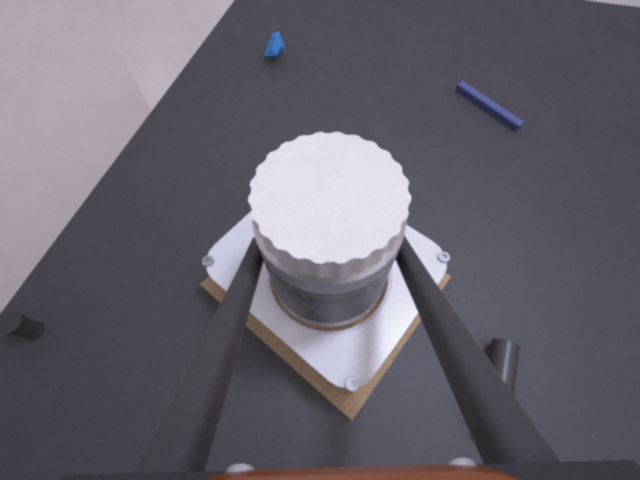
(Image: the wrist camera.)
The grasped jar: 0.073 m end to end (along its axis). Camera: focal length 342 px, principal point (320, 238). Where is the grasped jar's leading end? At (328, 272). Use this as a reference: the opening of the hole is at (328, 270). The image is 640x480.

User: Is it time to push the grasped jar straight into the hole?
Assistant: Yes. It's lined up and straight, so slide it straight in.
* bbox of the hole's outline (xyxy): [269, 220, 388, 331]
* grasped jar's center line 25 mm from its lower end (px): (328, 251)
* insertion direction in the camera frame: [0.01, 0.49, 0.87]
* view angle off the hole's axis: 24°
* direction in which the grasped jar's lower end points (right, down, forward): [0.02, 0.48, 0.88]
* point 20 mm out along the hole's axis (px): (329, 254)
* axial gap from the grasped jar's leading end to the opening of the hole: 1.7 mm
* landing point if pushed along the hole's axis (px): (328, 273)
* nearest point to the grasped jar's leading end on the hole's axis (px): (328, 269)
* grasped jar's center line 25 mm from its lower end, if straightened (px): (328, 251)
